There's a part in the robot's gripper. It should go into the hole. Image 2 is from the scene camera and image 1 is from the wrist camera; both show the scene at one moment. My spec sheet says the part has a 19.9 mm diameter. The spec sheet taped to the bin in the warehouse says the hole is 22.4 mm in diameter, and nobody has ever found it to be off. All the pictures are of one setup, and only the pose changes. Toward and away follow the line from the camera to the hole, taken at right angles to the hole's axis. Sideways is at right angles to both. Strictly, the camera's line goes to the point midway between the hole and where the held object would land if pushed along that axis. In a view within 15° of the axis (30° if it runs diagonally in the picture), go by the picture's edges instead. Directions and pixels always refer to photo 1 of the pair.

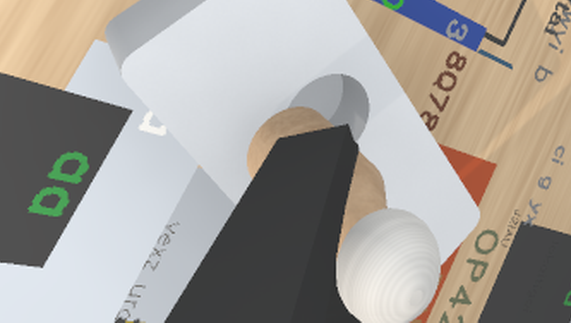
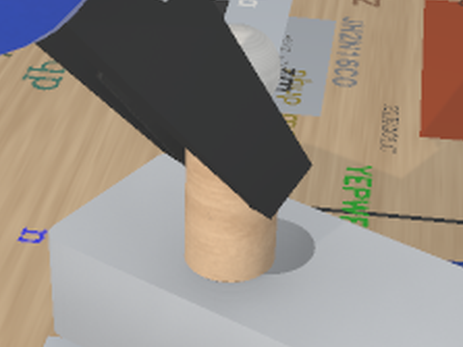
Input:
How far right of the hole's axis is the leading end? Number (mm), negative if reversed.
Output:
-10.4

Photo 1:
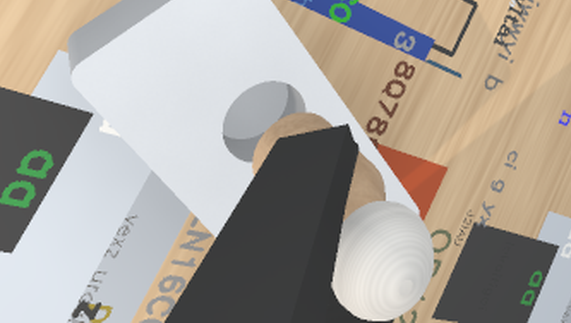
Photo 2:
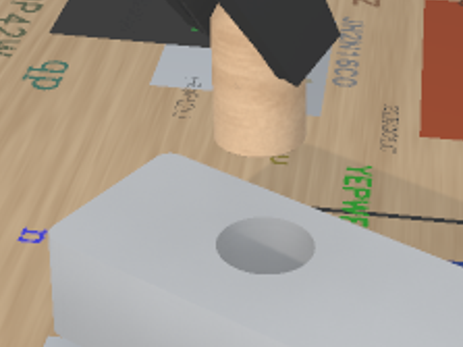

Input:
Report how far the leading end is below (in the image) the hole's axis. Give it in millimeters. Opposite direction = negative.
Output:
-3.2

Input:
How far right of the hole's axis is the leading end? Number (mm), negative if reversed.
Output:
-0.9
